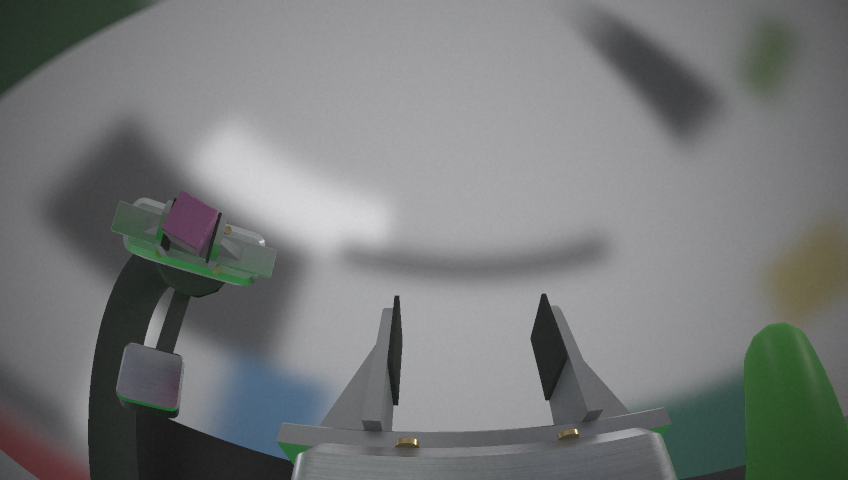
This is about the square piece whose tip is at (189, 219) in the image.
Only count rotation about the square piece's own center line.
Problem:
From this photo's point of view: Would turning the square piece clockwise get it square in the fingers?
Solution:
No
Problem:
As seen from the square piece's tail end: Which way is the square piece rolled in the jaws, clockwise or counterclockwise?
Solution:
Counterclockwise
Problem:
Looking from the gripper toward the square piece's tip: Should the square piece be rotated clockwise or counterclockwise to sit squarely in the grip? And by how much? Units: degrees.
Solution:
12° clockwise
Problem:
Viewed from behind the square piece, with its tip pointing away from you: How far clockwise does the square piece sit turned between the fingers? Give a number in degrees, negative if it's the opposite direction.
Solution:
-12
